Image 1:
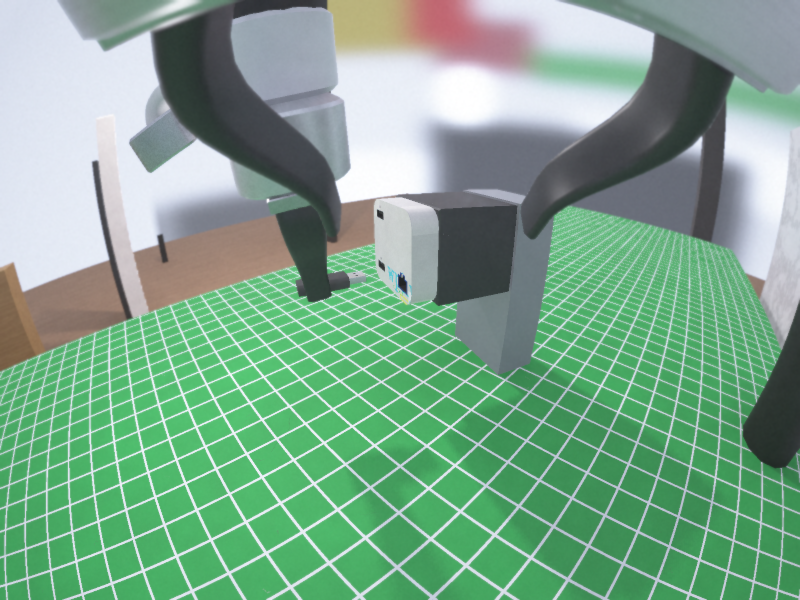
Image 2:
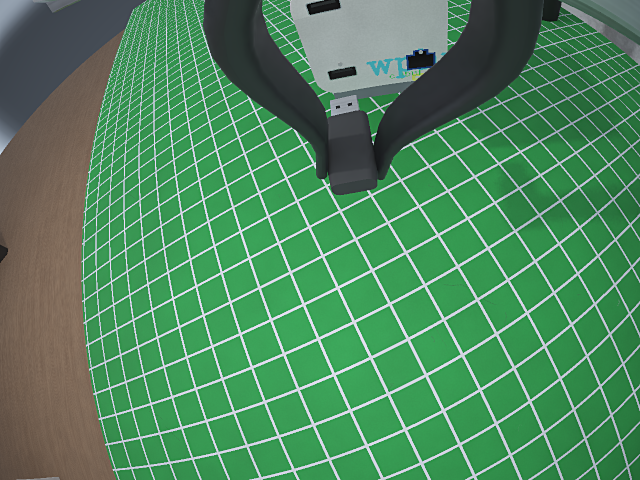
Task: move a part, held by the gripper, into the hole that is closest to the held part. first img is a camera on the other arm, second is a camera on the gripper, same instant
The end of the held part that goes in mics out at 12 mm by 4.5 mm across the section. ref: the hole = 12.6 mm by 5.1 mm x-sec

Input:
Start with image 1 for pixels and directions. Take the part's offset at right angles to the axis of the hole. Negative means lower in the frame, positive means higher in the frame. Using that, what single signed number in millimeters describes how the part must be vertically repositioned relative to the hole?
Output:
+5.3 mm
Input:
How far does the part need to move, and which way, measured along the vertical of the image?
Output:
5.3 mm toward the top
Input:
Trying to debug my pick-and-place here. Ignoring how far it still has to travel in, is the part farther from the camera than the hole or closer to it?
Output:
Farther
